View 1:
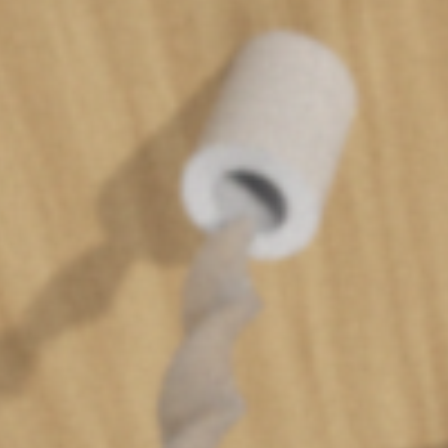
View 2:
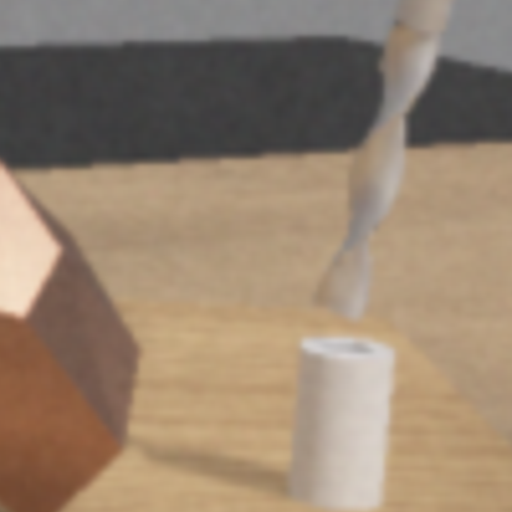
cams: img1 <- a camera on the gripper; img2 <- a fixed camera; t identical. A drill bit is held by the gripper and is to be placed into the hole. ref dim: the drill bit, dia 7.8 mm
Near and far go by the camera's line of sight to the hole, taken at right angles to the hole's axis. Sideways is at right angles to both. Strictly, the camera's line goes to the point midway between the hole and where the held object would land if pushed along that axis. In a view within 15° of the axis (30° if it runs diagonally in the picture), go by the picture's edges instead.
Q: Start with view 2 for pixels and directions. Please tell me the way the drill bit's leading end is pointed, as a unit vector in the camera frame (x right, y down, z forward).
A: [-0.25, 0.94, 0.22]
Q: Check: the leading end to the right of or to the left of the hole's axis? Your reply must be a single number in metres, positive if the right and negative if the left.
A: -0.0019
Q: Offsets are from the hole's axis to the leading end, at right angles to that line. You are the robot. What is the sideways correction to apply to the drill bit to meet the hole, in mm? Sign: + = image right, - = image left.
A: +1.9 mm
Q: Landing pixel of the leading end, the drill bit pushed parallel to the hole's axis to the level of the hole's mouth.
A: x=334, y=345
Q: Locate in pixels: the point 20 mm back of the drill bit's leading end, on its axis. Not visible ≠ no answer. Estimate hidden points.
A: x=372, y=185
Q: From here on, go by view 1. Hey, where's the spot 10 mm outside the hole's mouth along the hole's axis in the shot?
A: x=229, y=258
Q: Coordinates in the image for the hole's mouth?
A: x=250, y=202
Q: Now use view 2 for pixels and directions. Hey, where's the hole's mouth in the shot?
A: x=347, y=347
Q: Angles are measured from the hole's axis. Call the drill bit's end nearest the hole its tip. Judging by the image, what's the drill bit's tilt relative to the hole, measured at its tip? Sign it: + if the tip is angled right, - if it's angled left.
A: -10.1°
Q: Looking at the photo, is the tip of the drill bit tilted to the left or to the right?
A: To the left.
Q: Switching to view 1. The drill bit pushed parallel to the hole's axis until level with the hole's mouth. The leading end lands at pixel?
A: x=244, y=215
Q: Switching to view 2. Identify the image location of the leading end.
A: x=337, y=310
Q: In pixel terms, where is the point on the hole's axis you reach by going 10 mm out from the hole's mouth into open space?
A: x=353, y=281
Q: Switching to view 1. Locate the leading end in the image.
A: x=233, y=245
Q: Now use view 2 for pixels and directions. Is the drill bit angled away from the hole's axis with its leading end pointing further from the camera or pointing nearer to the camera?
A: Further
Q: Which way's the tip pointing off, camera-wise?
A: Away from the camera.
